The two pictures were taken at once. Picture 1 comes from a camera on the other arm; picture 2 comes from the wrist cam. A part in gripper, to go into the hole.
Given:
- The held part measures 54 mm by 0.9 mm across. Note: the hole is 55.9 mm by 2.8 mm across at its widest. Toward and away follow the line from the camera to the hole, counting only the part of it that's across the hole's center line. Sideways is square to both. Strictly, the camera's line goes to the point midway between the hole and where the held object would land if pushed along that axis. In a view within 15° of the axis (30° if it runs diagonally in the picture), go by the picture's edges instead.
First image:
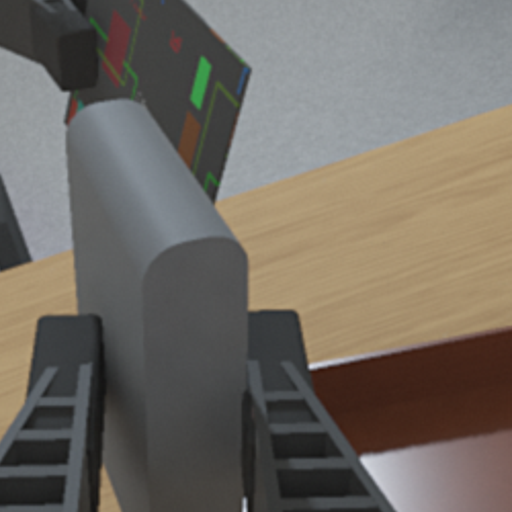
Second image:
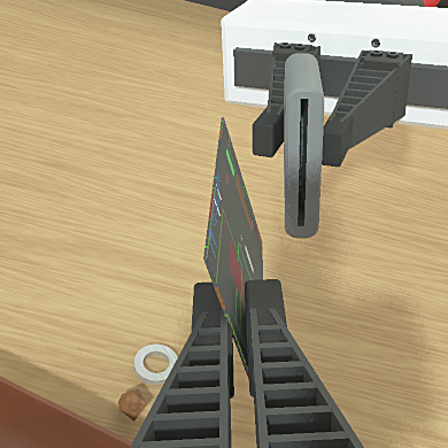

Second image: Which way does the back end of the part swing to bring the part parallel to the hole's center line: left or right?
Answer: Left
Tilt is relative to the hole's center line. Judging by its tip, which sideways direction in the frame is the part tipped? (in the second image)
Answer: Left
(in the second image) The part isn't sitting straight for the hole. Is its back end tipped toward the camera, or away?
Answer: Toward
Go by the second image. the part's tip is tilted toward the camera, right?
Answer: no
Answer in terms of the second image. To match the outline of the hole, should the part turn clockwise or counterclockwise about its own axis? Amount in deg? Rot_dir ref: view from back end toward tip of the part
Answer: Clockwise, 14°
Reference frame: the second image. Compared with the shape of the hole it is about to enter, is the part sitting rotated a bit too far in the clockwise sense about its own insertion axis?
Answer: No
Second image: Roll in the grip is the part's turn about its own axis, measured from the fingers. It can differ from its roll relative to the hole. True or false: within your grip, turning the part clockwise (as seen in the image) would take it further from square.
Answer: False
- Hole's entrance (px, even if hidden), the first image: (116, 266)
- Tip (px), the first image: (214, 201)
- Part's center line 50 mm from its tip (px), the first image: (129, 86)
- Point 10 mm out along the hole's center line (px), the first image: (101, 235)
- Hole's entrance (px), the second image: (302, 166)
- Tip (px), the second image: (243, 182)
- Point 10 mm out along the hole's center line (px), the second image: (303, 178)
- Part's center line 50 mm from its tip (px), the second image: (240, 260)
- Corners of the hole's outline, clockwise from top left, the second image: (300, 98), (308, 98), (304, 226), (297, 226)
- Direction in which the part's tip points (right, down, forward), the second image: [0.00, -0.50, 0.86]
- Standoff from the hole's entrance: 1.35 cm
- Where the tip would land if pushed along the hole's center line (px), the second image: (244, 165)
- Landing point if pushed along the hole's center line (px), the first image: (241, 240)
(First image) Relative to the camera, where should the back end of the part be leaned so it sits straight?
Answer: Away from the camera
